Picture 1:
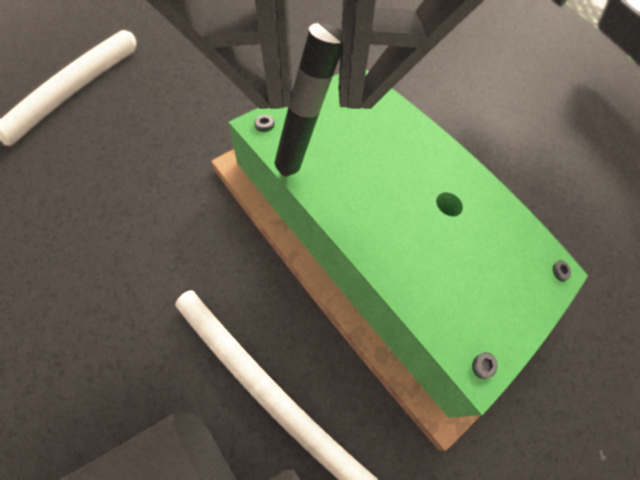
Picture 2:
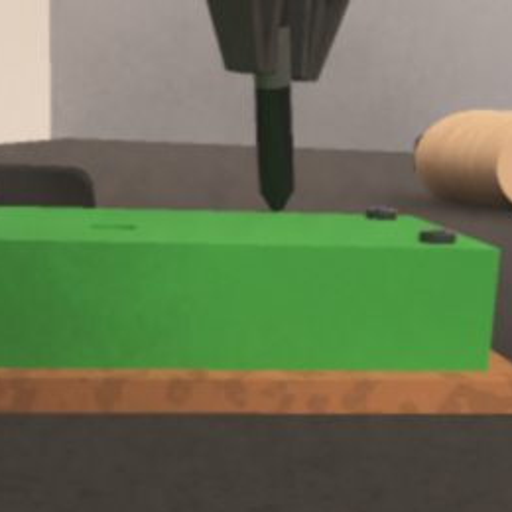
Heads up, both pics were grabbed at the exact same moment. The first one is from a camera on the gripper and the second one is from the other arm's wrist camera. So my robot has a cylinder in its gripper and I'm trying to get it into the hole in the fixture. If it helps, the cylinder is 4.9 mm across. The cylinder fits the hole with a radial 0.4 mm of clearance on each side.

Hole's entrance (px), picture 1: [449, 204]
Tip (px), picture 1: [284, 174]
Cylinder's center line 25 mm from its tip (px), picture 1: [319, 61]
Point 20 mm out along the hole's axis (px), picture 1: [493, 129]
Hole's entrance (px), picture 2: [113, 227]
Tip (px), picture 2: [277, 211]
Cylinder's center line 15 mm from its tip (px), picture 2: [273, 97]
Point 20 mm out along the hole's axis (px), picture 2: [114, 45]
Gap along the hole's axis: 0.3 mm
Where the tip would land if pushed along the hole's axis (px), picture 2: [277, 213]
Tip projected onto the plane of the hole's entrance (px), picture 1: [284, 175]

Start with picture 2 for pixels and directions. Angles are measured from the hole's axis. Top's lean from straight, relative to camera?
10° toward the camera.

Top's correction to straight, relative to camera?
10° away from the camera.

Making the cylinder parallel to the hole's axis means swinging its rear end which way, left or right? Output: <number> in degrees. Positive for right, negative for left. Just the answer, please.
+5

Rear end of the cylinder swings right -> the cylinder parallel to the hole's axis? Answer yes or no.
Yes

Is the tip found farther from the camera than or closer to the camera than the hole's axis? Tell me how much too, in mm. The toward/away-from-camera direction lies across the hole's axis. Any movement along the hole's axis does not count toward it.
Farther, 23.6 mm

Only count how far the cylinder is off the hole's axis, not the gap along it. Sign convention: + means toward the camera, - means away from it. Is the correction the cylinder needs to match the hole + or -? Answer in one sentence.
The correction is +.

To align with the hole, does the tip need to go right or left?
Left

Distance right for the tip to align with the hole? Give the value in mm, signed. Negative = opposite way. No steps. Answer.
-20.5

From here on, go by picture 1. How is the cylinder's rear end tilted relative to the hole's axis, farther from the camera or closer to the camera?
Farther

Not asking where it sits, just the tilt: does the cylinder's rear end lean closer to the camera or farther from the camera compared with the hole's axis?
Farther

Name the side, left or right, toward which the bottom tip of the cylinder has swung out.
left
